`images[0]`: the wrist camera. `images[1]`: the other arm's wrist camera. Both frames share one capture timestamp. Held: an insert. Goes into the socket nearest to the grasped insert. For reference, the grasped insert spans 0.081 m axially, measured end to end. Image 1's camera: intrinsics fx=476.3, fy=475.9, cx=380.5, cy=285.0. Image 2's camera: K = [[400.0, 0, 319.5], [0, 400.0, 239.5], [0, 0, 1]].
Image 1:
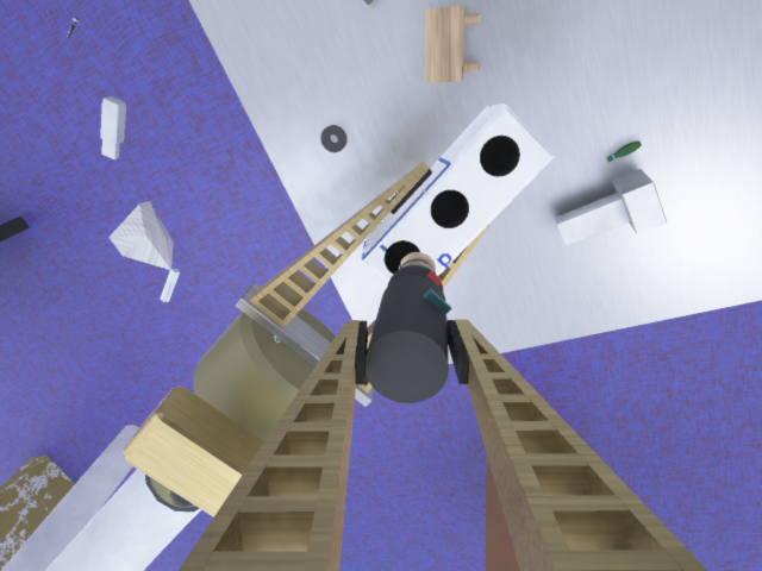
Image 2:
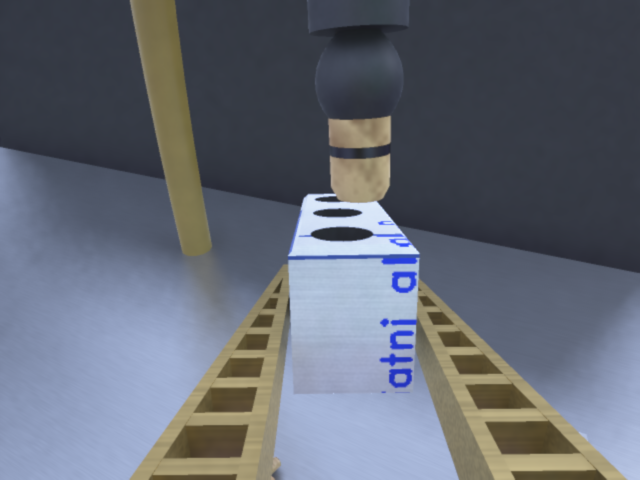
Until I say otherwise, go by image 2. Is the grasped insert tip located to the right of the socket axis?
yes
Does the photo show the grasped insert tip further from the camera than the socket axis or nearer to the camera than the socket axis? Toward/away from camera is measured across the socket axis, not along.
further
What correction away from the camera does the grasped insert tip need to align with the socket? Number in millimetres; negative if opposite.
-4
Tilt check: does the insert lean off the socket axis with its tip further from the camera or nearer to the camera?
further
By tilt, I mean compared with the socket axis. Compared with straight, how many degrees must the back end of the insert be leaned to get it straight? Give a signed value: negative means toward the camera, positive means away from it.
+7°
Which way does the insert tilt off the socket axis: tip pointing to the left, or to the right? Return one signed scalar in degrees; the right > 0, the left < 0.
1
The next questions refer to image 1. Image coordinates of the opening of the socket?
(402, 258)
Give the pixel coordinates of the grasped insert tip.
(417, 266)
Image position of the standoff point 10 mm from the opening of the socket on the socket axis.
(403, 265)
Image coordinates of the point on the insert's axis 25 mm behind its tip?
(415, 289)
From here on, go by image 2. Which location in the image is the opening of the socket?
(341, 233)
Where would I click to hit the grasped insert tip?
(360, 196)
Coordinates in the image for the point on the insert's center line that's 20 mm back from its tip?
(359, 118)
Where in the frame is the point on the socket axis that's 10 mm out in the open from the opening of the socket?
(341, 196)
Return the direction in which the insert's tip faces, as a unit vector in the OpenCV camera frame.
[0.05, 0.93, 0.37]
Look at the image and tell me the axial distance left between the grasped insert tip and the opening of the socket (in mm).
9
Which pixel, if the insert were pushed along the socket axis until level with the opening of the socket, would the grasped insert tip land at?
(360, 230)
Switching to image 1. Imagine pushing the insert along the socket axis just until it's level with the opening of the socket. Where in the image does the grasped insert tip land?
(416, 261)
